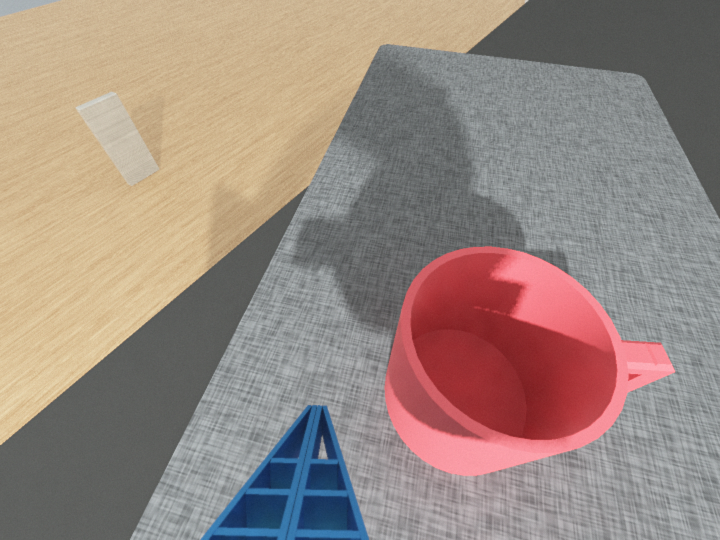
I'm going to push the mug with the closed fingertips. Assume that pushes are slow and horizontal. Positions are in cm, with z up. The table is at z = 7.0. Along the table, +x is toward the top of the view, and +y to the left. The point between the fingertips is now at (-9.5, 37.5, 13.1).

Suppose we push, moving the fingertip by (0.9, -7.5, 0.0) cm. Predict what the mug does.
It slides, and turns counterclockwise by about 20° (seen from above).
